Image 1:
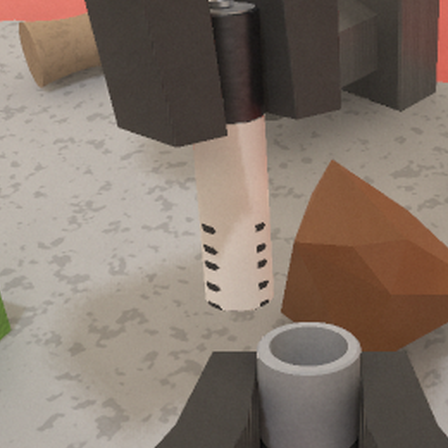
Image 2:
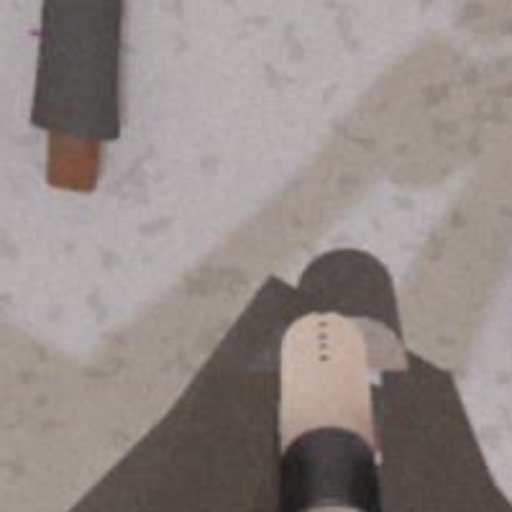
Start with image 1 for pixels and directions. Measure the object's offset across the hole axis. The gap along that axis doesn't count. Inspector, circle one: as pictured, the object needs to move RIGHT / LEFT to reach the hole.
Right
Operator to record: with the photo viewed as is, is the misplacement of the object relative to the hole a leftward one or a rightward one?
Leftward
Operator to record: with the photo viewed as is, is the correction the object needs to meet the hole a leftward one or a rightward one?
Rightward
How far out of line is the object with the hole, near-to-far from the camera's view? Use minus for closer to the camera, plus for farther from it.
+9 mm
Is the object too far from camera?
Yes
